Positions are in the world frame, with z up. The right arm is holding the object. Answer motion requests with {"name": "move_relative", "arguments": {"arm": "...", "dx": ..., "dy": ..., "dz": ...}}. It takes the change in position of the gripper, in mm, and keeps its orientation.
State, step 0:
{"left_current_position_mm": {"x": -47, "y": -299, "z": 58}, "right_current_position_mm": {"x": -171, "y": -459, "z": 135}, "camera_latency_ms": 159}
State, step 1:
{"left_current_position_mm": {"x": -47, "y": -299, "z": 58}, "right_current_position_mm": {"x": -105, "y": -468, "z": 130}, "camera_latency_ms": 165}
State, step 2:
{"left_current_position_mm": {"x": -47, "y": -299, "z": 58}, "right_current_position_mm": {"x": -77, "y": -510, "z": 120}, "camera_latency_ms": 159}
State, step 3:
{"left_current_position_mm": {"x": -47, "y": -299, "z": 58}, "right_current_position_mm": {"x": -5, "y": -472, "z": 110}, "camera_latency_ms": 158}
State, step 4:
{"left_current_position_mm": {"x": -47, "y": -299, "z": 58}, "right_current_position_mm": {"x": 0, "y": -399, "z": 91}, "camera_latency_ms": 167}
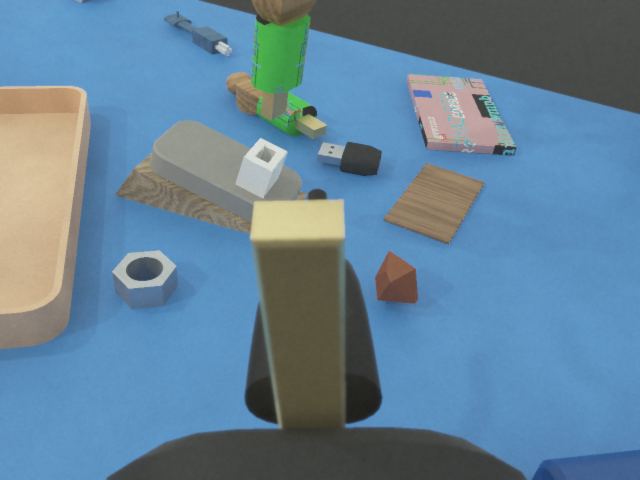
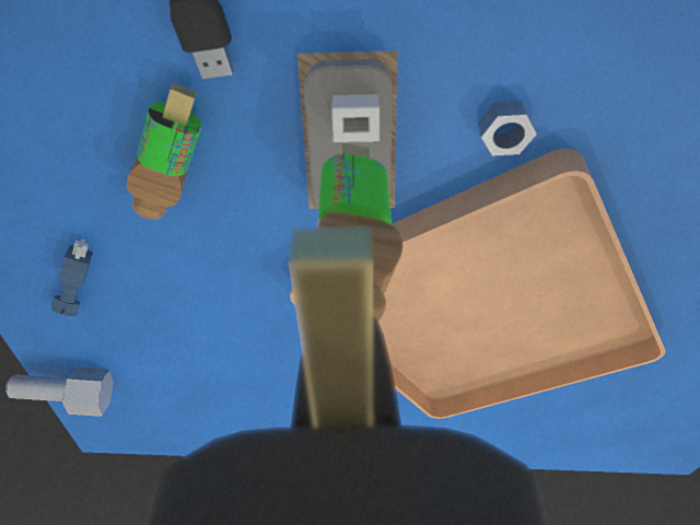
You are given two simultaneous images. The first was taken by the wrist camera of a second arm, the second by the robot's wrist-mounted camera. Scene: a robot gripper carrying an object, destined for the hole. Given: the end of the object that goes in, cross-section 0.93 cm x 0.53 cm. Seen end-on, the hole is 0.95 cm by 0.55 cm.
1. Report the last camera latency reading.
167 ms
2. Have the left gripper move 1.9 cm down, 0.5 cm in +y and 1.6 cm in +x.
{"name": "move_relative", "arguments": {"arm": "left", "dx": 16, "dy": 5, "dz": -19}}
